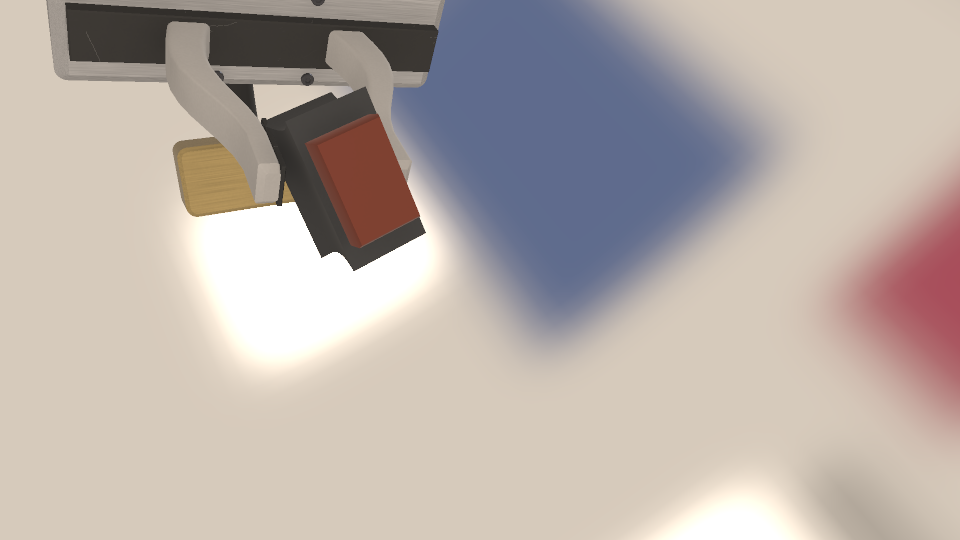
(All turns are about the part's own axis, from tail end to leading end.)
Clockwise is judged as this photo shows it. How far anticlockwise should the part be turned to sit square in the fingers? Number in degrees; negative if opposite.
-23

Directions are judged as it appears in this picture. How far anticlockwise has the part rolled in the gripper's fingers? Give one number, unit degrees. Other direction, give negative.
23

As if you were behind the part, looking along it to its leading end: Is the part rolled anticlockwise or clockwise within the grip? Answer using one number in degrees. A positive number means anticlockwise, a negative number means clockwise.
-23

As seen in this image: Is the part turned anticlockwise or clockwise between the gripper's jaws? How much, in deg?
23° anticlockwise
